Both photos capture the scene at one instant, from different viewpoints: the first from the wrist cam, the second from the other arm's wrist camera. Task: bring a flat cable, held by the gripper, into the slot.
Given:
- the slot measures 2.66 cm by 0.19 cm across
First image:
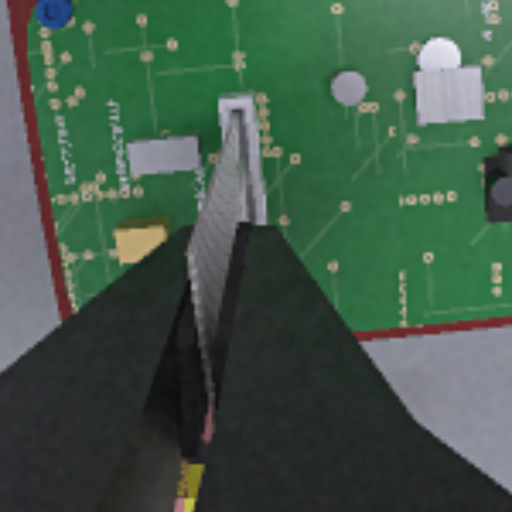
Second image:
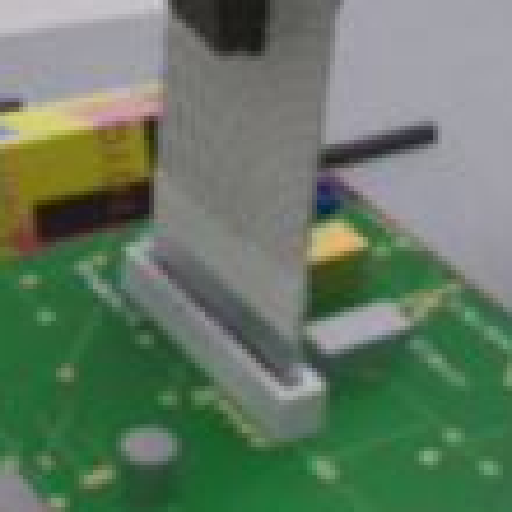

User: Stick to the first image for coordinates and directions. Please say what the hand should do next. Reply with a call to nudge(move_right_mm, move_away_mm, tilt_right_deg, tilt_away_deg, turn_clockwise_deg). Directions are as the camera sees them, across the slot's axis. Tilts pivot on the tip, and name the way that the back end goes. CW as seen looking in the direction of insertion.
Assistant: nudge(0.2, -0.1, 0, 0, 0)
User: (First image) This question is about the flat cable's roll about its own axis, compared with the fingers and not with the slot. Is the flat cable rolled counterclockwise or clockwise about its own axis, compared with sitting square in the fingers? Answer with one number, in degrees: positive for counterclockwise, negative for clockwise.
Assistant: +6
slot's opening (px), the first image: (246, 197)
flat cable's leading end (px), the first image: (244, 198)
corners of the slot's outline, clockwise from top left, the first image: (229, 109), (242, 108), (262, 280), (250, 281)
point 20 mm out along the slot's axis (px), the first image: (238, 241)
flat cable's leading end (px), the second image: (221, 310)
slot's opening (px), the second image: (219, 312)
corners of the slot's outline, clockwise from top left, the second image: (143, 250), (159, 245), (304, 382), (287, 388)
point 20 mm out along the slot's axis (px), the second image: (233, 129)
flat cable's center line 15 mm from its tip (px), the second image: (230, 174)
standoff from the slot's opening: 0.2 mm
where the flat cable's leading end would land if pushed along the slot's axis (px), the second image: (220, 311)
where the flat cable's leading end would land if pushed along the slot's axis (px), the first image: (244, 197)
